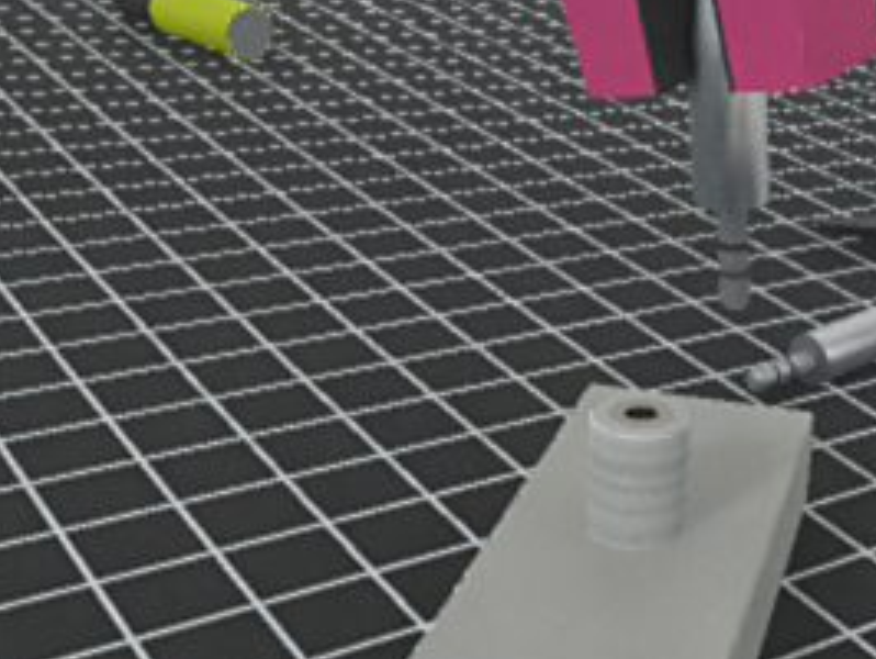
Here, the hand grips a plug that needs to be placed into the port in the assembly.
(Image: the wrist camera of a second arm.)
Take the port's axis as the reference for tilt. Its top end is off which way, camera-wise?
Toward the camera.
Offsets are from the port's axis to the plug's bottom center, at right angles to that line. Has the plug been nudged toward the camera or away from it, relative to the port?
Away from it
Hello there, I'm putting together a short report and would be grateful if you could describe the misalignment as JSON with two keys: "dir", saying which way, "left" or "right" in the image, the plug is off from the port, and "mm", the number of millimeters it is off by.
{"dir": "right", "mm": 10.3}
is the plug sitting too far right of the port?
yes
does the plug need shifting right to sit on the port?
no
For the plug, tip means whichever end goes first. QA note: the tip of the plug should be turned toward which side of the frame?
Left
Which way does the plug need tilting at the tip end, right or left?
Left
